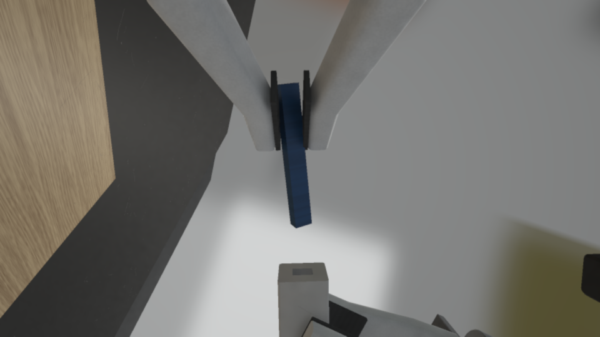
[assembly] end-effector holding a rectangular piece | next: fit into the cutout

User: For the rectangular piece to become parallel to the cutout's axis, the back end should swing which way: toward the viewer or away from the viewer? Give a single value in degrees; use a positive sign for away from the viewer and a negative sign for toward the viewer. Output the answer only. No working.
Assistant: 10
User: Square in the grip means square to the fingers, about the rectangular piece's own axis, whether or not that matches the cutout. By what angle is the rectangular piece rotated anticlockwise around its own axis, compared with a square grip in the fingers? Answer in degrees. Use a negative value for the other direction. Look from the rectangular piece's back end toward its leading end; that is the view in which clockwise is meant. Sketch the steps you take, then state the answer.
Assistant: Across its leading end, its midline runs from (293, 226) to (309, 221)
Square in the fingers, that would run from (292, 224) to (310, 222)
So it's rolled about 25° anticlockwise
=> 25
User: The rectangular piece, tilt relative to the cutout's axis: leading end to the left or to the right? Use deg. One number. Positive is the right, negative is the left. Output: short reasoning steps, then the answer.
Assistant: Leading end at (301, 223)
50 mm back along its center line: (290, 116)
If it were straight, that would be at (299, 115)
The difference has a component of 8.9 px to the left
At about 2.3 px/mm, that's 8.9 / 2.3 = 3.9 mm
Its back end leans asin(3.9 / 50) = 4° that way, so its leading end points to the right
=> 4
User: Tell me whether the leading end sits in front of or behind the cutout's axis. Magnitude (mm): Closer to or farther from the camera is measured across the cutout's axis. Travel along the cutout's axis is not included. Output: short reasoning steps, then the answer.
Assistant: Leading end at (301, 223), cutout at (302, 271)
Gap along the axis ≈ 23.2 mm
Pushed straight in, it lands at (302, 271)
Its miss has a component of 0.2 px away from the viewer
Scale that way ≈ 0.92 px/mm
Offset = 0.2 / 0.92 = 0.2 mm
=> 0.2 mm behind
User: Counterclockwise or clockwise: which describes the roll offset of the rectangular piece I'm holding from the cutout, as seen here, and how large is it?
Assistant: Counterclockwise, 25°.
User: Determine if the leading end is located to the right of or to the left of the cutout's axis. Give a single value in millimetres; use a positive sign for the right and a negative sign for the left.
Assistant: -0.2
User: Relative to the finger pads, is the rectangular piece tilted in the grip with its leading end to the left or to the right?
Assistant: right
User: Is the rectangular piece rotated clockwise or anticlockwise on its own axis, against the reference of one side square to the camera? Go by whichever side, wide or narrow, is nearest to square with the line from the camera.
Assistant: anticlockwise
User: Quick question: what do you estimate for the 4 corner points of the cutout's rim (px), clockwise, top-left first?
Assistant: (292, 268), (312, 268), (312, 274), (292, 275)
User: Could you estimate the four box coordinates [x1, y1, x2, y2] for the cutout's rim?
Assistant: [292, 268, 312, 275]
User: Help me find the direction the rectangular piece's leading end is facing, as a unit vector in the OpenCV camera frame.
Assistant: [0.09, 0.96, 0.28]
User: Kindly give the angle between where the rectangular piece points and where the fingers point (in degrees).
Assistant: 48
